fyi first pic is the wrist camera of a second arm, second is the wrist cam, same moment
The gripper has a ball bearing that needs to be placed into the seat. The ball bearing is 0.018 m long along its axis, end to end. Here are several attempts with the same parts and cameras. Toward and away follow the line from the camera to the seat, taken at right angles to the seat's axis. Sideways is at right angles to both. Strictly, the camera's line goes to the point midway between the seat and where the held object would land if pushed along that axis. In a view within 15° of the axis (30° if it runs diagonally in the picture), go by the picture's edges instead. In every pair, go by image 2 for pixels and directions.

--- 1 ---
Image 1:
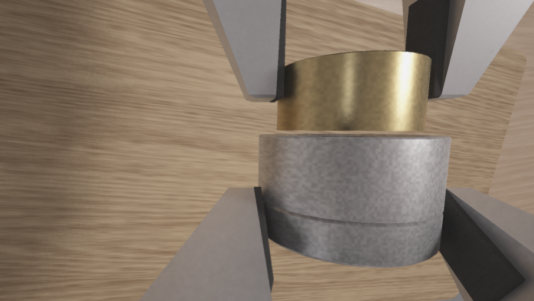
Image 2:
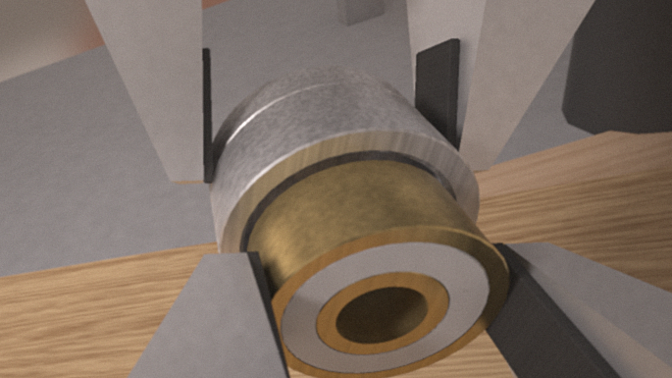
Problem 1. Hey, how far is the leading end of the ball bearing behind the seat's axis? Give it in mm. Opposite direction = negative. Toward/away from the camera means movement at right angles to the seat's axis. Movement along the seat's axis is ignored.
-0.2
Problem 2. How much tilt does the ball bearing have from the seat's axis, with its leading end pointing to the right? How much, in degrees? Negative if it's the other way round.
0
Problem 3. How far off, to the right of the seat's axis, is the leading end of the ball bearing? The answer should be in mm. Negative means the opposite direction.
0.1

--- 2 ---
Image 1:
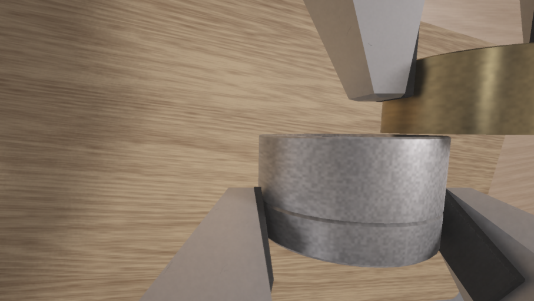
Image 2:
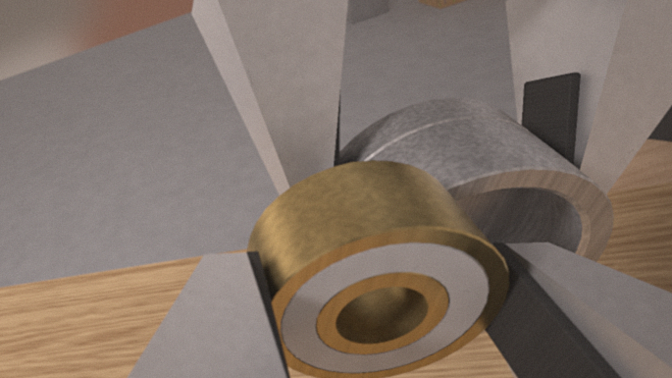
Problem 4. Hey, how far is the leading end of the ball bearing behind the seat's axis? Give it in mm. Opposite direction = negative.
-24.7
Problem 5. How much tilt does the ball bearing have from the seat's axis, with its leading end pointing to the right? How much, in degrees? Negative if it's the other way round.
0
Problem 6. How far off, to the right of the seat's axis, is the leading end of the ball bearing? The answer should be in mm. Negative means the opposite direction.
-18.7
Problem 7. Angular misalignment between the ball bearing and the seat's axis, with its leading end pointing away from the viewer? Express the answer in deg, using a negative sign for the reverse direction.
0
